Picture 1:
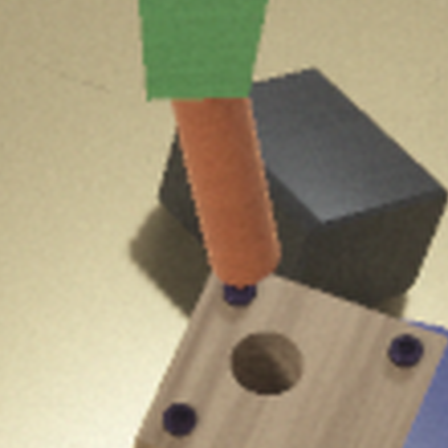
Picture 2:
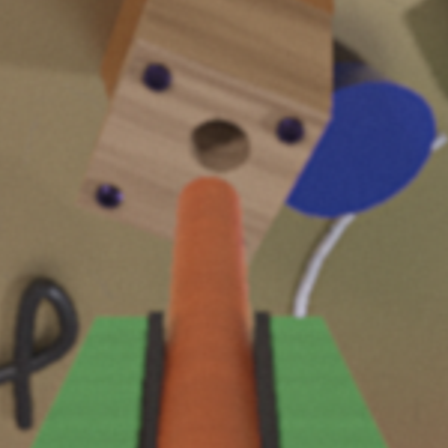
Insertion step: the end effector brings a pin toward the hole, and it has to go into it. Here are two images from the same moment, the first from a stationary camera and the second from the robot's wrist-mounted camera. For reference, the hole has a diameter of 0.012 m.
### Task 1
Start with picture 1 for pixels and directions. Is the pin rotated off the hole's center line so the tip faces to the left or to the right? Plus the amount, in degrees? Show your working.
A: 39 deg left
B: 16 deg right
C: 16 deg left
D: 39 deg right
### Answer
Tip at (246, 263)
30 mm back along its center line: (216, 132)
If it were straight, that would be at (275, 145)
The difference has a component of 60.4 px to the left
At about 7.26 px/mm, that's 60.4 / 7.26 = 8.3 mm
Its rear end leans asin(8.3 / 30) = 16° that way, so its tip points to the right
Final answer: B
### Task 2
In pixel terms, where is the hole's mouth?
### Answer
(266, 363)
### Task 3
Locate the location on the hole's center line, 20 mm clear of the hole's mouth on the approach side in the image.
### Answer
(285, 298)
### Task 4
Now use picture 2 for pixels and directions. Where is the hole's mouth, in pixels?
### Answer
(219, 146)
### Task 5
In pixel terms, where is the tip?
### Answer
(209, 203)
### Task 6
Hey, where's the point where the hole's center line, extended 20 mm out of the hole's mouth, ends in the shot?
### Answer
(208, 208)
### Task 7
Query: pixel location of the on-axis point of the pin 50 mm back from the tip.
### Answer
(209, 350)
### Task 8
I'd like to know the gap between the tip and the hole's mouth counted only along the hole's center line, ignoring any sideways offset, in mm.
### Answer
28.1 mm
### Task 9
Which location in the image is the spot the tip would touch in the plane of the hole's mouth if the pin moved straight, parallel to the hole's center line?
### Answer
(224, 113)
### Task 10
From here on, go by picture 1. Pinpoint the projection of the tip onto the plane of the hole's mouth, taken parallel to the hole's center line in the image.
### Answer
(223, 357)
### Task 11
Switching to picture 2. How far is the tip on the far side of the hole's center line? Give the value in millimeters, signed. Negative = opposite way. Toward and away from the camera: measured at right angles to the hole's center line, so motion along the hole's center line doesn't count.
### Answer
-7.1
